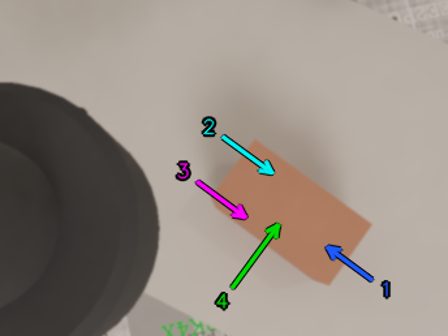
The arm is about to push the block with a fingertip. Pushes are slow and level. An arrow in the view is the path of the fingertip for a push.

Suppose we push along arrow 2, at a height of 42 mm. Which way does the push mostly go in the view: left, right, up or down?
right

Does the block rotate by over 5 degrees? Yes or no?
Yes
